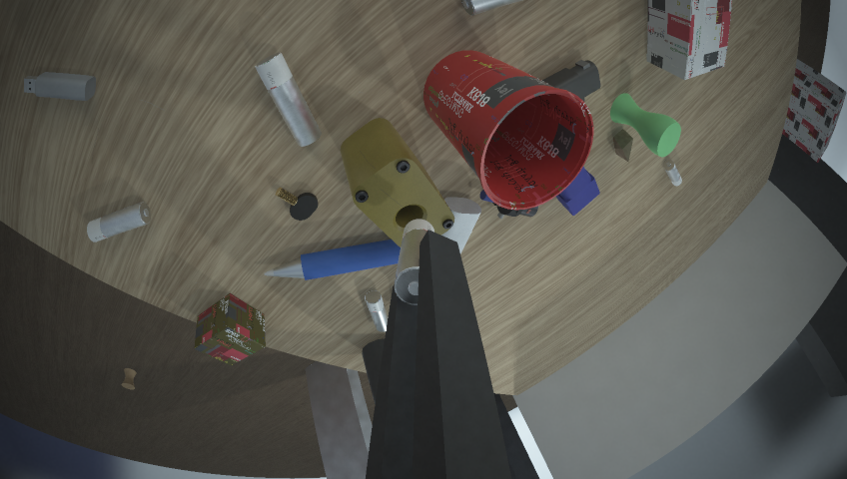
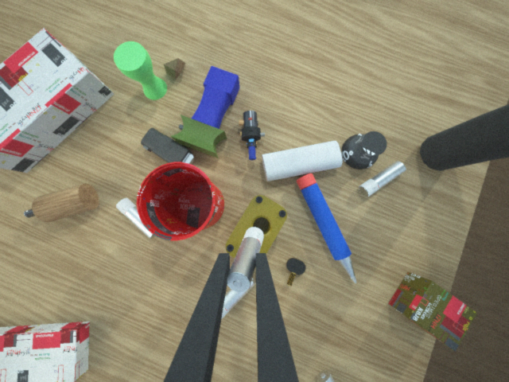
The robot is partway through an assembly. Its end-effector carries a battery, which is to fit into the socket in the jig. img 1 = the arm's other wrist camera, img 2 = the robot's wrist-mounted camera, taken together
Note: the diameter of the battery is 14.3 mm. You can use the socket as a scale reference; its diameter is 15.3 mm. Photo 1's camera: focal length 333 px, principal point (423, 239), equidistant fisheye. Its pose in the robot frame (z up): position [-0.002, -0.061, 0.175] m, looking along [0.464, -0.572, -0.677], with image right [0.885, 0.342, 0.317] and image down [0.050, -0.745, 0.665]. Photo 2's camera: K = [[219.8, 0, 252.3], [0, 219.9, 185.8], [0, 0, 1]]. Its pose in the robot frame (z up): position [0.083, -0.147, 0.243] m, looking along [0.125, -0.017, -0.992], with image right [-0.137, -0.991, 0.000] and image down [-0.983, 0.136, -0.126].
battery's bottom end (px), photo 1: (419, 233)
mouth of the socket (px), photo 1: (410, 218)
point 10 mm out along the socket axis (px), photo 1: (416, 231)
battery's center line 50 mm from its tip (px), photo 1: (416, 287)
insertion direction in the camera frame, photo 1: [-0.32, -0.66, 0.68]
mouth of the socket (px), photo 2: (261, 226)
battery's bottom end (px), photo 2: (254, 234)
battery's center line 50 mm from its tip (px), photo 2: (237, 282)
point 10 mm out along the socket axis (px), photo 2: (262, 226)
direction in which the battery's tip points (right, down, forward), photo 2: [0.20, -0.34, 0.92]
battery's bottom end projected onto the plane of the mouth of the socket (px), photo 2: (254, 232)
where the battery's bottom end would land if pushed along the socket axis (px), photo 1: (406, 206)
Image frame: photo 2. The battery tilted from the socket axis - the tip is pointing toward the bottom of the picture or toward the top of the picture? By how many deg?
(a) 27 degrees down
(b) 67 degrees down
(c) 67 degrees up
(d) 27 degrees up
d
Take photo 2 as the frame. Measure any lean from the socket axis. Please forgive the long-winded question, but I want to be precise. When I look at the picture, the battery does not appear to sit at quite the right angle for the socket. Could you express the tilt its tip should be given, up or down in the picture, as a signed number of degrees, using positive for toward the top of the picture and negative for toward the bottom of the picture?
-27°
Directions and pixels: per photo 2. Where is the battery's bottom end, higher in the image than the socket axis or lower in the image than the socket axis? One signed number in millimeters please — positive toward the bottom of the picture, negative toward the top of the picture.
5.5
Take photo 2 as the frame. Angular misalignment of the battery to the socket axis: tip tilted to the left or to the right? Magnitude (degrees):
right, 12 degrees
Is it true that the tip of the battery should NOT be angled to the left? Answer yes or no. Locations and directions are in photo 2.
no
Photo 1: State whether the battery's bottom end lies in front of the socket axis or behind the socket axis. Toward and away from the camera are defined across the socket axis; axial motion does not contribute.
in front
